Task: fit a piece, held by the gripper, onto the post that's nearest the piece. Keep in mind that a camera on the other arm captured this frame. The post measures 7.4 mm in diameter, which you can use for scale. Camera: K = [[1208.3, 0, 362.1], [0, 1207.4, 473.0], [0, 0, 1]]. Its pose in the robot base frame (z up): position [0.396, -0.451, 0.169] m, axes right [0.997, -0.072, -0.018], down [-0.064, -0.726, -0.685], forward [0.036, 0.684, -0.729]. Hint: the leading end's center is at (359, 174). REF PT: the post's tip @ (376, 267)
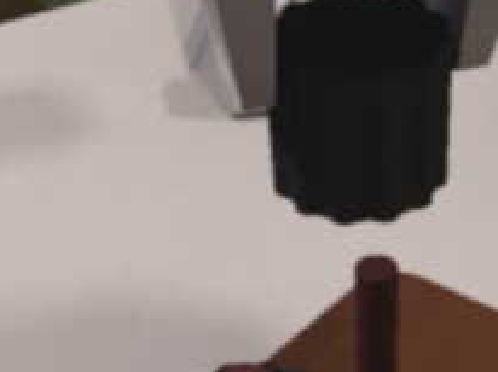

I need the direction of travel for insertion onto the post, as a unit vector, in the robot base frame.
[0.00, 0.00, -1.00]
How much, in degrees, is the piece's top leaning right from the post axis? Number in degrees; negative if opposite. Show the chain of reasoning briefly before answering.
Leading end at (359, 174)
20 mm back along its center line: (356, 47)
If it were straight, that would be at (356, 47)
The difference has a component of 0.0 px right
At about 7.33 px/mm, that's 0.0 / 7.33 = 0.0 mm
Its top leans asin(0.0 / 20) = 0° that way
=> 0
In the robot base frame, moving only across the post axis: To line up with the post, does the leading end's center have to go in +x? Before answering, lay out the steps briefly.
Move right ≈ 2.4 mm, along [1.00, -0.07, 0.00]
Move away from the camera ≈ 7.3 mm, along [0.07, 1.00, 0.00]
x: 2.4 × 1.0 + 7.3 × 0.07 = 2.9 mm
=> Yes
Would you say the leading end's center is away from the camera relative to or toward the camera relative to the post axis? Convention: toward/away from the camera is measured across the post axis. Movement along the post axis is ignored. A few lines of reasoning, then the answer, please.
Leading end at (359, 174), post at (376, 267)
Gap along the axis ≈ 22.7 mm
Pushed straight on, it lands at (362, 295)
Its miss has a component of 27.4 px toward the camera
Scale that way ≈ 3.77 px/mm
Offset = 27.4 / 3.77 = 7.3 mm
=> Toward
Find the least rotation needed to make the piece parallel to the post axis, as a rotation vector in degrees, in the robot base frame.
[0, 0, 0]
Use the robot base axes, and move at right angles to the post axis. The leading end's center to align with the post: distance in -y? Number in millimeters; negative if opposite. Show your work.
Move right ≈ 2.4 mm, along [1.00, -0.07, 0.00]
Move away from the camera ≈ 7.3 mm, along [0.07, 1.00, 0.00]
y: 2.4 × -0.07 + 7.3 × 1.0 = 7.1 mm
=> -7.1
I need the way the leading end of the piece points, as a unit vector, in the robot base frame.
[0.00, 0.00, -1.00]
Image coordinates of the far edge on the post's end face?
(376, 254)
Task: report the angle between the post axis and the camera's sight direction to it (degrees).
53
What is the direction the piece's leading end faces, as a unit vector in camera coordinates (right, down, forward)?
[0.02, 0.68, 0.73]
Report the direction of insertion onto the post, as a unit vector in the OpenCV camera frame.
[0.02, 0.68, 0.73]
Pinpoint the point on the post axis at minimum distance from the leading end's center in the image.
(374, 147)
